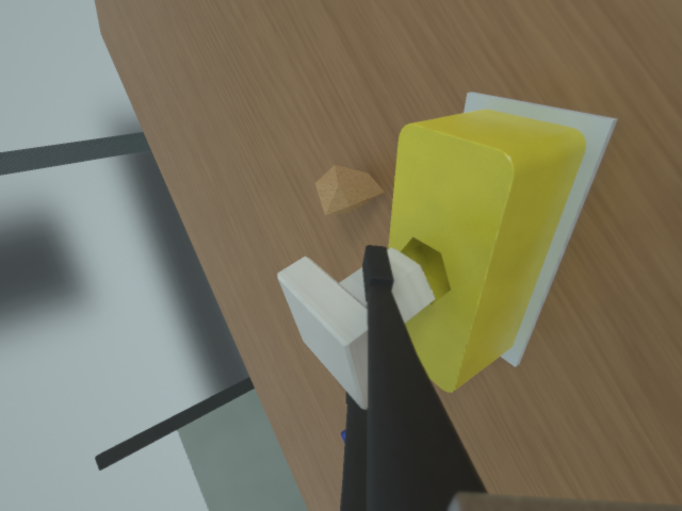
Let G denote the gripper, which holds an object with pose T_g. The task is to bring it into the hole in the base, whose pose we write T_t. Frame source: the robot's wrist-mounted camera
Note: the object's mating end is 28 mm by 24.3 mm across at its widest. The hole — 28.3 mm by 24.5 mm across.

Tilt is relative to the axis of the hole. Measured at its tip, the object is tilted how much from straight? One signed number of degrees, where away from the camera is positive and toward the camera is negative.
-10°

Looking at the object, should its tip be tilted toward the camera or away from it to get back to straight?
away

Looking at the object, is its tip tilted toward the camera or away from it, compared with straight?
toward

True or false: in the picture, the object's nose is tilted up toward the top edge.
True

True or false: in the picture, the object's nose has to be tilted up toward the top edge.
False
